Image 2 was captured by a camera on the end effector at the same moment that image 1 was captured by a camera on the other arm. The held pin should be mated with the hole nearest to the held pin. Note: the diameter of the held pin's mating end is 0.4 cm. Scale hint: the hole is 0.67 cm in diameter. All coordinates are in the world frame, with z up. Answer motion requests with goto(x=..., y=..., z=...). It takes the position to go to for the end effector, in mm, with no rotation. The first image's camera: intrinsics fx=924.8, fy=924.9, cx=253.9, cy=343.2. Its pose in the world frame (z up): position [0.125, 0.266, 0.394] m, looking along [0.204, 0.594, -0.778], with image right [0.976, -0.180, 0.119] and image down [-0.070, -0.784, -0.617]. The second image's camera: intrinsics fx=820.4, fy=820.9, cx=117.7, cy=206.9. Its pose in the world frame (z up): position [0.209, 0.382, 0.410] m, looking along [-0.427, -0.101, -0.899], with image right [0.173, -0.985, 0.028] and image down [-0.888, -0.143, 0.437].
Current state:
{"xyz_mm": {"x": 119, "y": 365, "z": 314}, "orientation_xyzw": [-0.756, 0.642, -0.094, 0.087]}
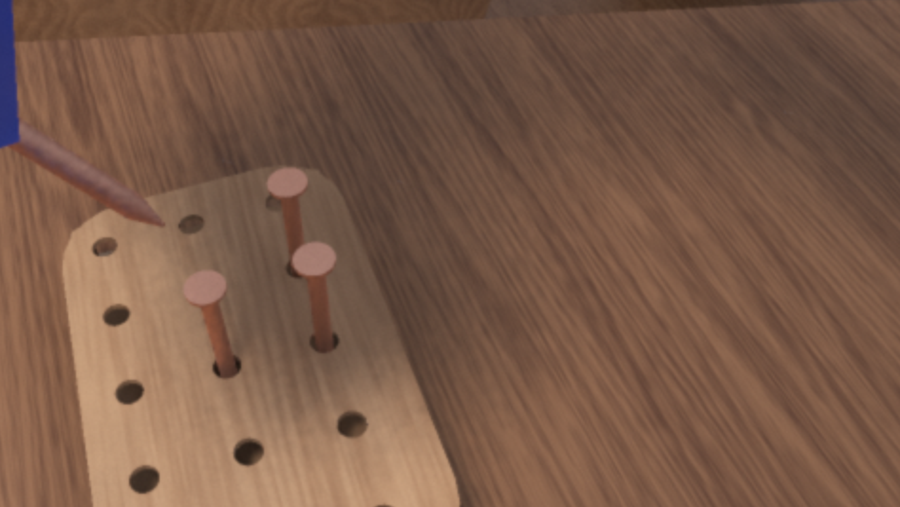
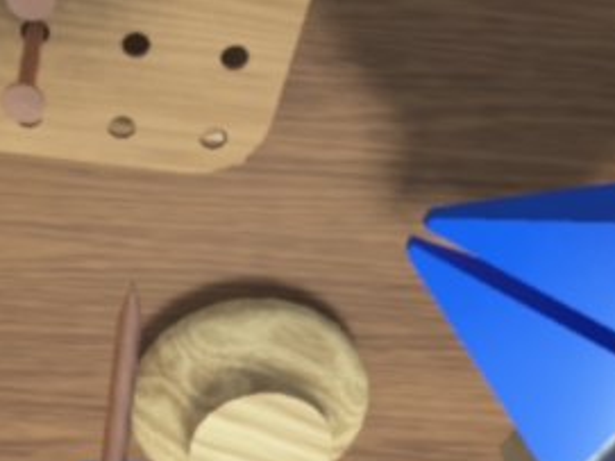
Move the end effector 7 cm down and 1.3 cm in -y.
goto(x=119, y=352, z=244)
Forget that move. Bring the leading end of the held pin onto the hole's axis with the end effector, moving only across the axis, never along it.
goto(x=122, y=365, z=315)
